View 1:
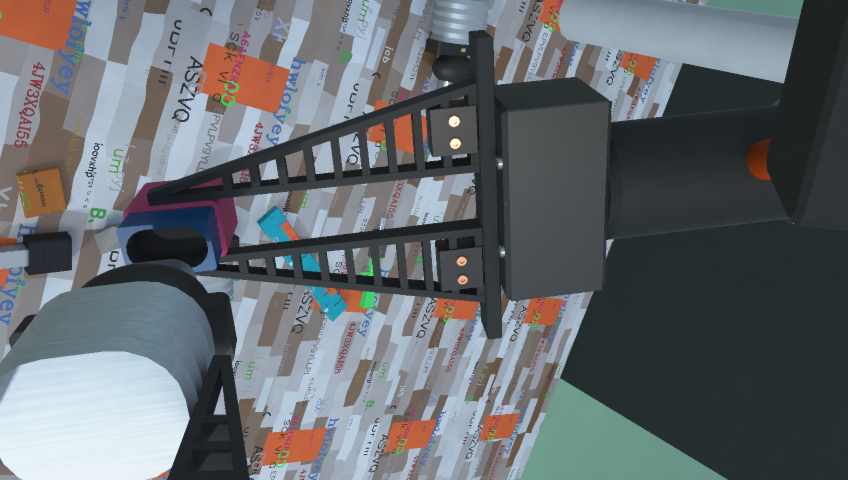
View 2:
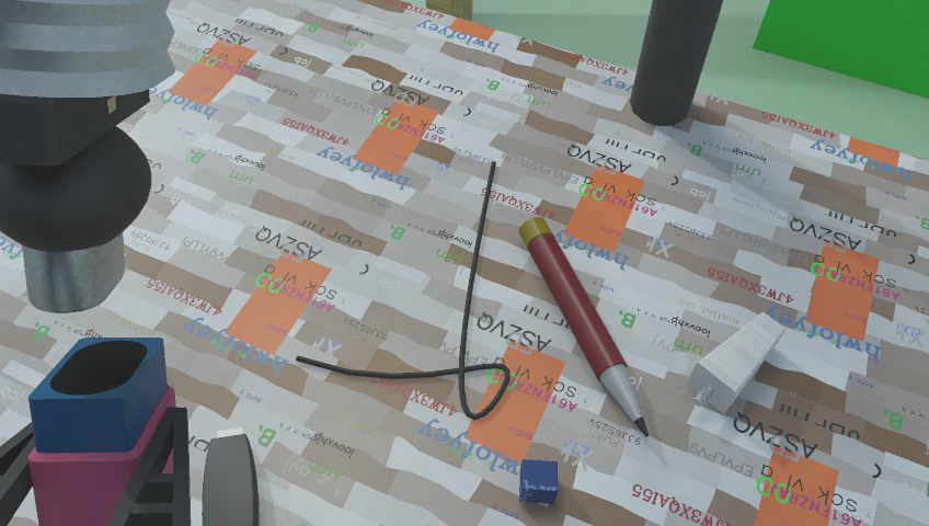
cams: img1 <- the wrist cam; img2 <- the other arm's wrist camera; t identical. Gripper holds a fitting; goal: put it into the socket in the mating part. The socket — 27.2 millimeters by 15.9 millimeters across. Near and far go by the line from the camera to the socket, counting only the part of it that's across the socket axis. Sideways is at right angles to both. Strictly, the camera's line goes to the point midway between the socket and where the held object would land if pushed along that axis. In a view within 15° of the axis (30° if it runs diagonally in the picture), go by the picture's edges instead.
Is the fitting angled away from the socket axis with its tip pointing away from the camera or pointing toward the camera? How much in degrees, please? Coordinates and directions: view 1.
5 degrees away
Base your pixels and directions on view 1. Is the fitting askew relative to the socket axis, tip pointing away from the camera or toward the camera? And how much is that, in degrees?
5 degrees away
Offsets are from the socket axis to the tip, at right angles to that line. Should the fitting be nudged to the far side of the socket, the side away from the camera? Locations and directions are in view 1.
No
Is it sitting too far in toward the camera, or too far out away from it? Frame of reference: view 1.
Too far out away from it
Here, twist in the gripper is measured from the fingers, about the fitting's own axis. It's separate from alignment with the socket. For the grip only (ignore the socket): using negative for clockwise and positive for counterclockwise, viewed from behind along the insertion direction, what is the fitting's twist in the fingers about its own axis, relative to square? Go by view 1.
5°
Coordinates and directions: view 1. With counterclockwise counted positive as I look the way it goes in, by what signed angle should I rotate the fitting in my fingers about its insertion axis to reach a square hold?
-5°
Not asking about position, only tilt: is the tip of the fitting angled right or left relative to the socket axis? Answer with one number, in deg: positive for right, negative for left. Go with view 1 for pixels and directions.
-1
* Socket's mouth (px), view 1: (167, 249)
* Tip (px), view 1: (155, 281)
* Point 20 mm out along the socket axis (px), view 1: (152, 276)
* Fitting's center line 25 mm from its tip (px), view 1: (139, 316)
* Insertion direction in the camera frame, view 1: [-0.08, -0.42, 0.90]
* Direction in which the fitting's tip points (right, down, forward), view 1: [-0.15, -0.36, 0.92]
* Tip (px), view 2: (79, 287)
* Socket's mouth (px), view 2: (101, 365)
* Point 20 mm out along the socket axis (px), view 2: (91, 278)
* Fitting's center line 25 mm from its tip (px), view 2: (69, 171)
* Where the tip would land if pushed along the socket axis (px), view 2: (88, 365)
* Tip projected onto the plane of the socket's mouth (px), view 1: (168, 256)
